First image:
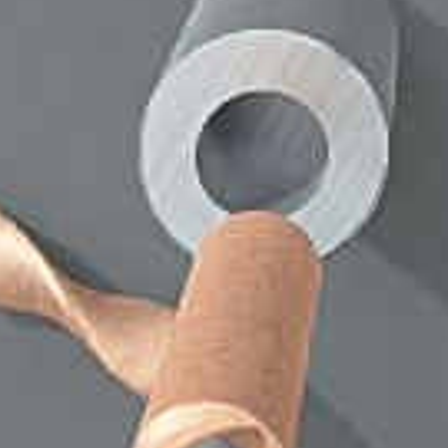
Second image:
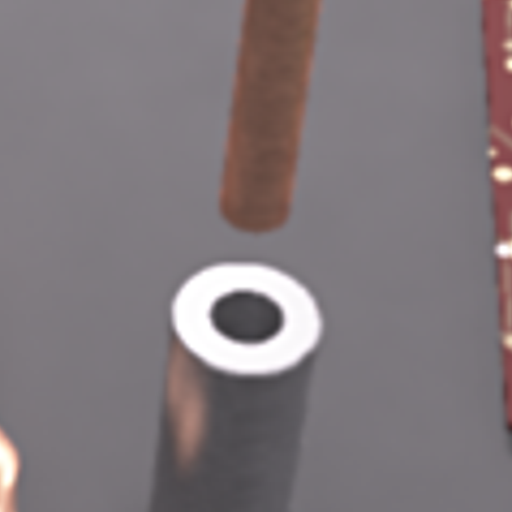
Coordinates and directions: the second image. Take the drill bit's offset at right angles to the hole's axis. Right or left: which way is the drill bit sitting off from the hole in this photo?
left

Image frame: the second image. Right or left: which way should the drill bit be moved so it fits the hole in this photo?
right

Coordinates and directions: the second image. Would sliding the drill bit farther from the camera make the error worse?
No

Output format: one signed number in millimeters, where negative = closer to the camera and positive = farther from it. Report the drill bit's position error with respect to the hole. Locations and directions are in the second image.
-2.9
